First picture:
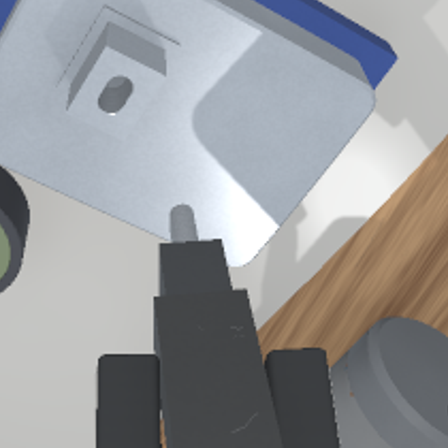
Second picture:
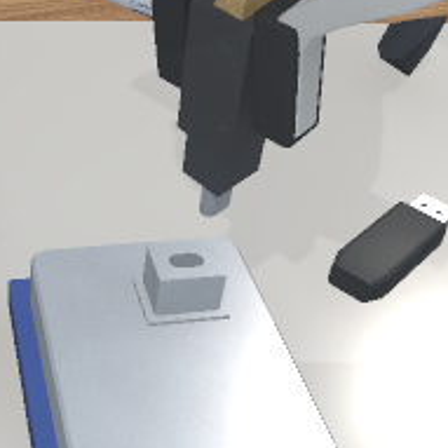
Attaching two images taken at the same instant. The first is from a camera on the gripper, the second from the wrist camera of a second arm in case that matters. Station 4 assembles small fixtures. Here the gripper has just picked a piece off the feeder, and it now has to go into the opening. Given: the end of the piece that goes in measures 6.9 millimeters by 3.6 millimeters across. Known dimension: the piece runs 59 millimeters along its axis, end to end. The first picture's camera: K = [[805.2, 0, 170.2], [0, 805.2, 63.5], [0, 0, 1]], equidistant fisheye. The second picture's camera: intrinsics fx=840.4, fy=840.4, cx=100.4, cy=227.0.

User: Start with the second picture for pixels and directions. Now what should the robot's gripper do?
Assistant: Tilt the piece's back end 9 degrees away from the camera, pivoting on its leading end. Turn it 31 degrees clockwise, as seen from its back end. Shift the piece 3.7 mm left and 12.7 mm away from the camera. Then guide it straight in.
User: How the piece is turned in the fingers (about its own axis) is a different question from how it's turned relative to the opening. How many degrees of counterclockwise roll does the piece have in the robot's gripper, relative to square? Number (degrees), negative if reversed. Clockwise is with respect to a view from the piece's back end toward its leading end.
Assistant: 0
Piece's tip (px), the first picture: (181, 219)
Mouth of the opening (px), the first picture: (115, 95)
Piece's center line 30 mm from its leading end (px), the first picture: (209, 385)
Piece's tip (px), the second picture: (214, 206)
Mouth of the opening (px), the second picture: (186, 260)
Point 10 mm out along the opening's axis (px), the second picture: (192, 224)
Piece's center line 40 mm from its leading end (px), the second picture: (244, 29)
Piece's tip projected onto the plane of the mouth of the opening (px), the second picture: (196, 301)
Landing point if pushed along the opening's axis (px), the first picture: (175, 133)
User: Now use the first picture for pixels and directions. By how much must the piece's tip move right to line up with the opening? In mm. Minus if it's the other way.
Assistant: -10.6
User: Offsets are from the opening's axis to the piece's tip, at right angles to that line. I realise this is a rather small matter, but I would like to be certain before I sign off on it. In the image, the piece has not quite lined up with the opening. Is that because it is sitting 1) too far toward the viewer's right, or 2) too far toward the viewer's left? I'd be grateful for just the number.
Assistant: 1
